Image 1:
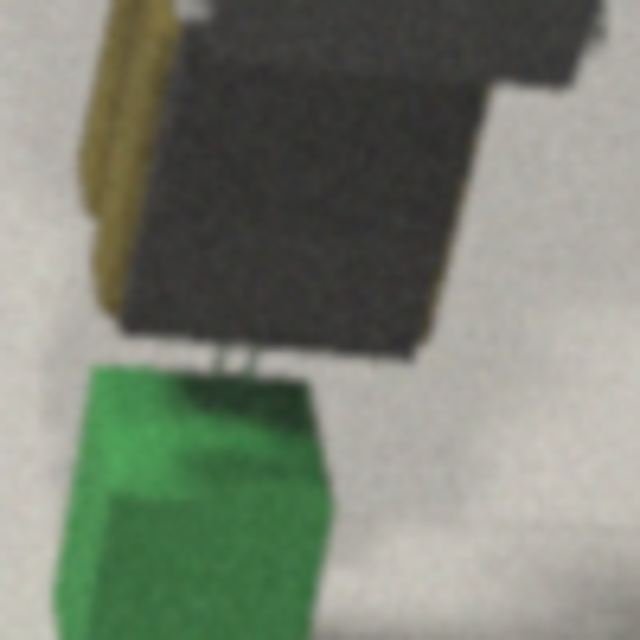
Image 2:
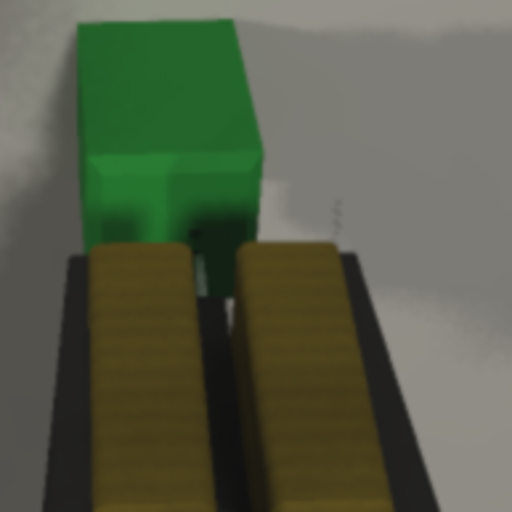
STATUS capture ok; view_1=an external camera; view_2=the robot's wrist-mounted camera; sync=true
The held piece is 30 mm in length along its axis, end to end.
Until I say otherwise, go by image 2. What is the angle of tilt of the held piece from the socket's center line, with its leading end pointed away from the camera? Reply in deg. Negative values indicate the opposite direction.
-1
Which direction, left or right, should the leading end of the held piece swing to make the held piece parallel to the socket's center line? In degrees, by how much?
Left, 2 degrees
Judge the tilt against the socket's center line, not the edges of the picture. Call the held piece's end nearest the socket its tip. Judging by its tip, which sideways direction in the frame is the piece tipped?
Right
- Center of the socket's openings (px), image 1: (224, 408)
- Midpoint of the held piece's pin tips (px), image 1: (231, 375)
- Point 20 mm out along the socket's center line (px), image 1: (264, 195)
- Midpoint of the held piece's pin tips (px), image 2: (198, 269)
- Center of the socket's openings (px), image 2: (194, 245)
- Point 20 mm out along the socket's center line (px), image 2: (219, 402)
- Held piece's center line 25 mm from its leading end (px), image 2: (219, 485)
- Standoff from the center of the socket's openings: 3 mm
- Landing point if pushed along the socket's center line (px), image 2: (194, 246)
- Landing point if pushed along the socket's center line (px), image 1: (225, 408)
